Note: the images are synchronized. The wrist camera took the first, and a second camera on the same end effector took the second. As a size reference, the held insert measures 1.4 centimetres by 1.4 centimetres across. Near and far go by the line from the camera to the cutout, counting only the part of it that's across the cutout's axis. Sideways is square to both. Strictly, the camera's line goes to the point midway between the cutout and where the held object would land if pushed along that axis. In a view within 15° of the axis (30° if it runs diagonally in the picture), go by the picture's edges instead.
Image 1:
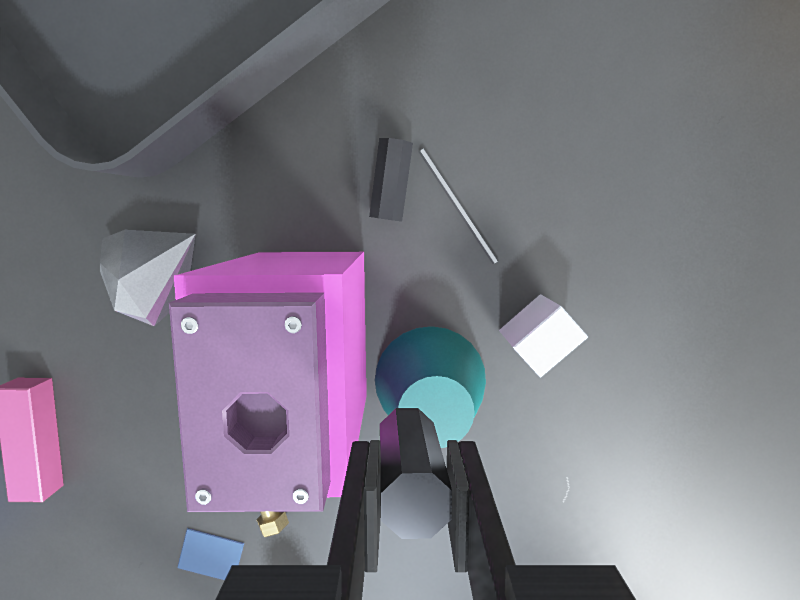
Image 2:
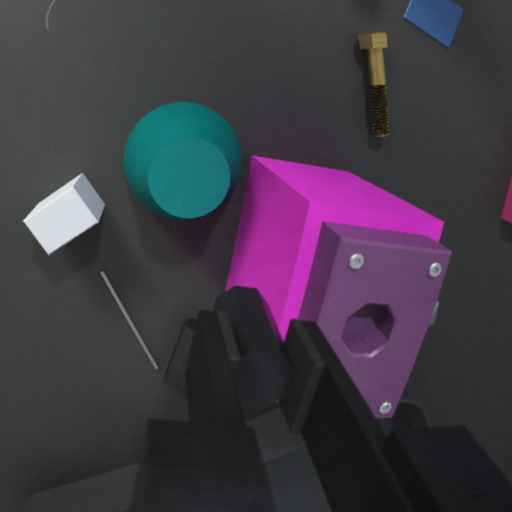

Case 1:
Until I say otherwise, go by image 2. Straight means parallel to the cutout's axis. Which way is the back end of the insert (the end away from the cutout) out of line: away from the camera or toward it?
Toward it
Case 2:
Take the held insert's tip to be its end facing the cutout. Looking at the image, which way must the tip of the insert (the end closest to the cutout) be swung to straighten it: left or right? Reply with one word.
left
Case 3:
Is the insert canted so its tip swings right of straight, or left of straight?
Right
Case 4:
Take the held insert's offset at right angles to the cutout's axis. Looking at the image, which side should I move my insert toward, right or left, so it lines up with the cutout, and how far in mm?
Right, 27 mm
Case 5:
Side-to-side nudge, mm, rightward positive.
27 mm
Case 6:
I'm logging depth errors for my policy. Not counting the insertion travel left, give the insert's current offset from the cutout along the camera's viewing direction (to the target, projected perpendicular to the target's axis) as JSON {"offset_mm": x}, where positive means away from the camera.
{"offset_mm": -28}
